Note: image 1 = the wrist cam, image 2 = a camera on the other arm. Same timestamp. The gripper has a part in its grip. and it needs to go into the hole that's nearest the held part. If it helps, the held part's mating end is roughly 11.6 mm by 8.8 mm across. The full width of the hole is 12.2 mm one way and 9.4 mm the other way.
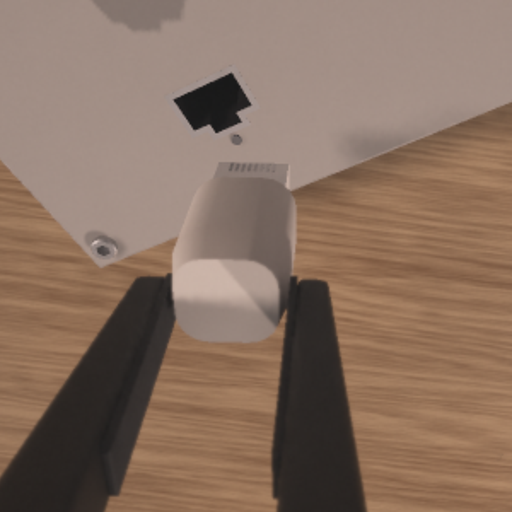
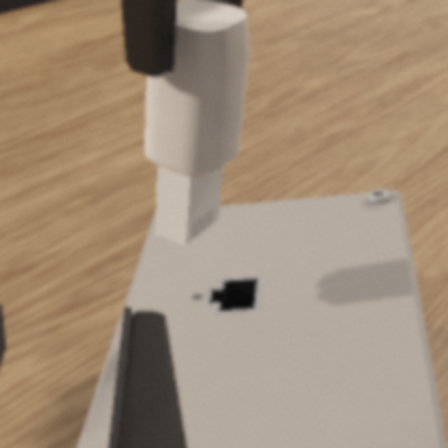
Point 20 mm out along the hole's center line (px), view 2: (226, 204)
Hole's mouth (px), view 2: (238, 294)
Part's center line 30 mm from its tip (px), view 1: (234, 267)
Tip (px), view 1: (254, 181)
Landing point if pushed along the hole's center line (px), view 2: (201, 311)
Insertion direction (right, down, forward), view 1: [-0.04, -0.72, 0.70]
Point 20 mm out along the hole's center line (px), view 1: (203, 166)
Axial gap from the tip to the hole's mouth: 18.7 mm
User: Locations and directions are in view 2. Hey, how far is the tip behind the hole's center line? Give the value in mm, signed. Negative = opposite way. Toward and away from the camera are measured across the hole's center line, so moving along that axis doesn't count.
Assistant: -4.3
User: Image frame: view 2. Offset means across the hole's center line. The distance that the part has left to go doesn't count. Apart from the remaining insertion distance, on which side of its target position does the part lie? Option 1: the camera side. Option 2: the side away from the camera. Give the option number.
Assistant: 1
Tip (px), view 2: (187, 227)
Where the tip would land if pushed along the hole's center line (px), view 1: (258, 121)
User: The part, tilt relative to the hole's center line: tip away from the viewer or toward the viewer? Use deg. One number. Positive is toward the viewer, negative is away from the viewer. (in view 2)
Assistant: -6
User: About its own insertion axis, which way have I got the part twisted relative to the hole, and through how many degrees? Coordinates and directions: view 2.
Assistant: Clockwise, through 26 degrees.
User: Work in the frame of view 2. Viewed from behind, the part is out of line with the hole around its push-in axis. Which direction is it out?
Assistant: Clockwise
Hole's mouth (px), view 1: (212, 102)
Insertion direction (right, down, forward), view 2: [0.15, 0.81, 0.57]
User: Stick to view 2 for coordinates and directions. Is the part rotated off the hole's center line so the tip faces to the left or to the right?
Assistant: Left
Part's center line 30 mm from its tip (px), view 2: (197, 70)
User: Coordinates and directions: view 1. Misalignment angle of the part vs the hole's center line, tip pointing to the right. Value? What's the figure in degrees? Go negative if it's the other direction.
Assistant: 4
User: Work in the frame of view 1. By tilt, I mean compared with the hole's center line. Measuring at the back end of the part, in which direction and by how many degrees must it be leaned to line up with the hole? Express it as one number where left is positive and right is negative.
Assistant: -4°
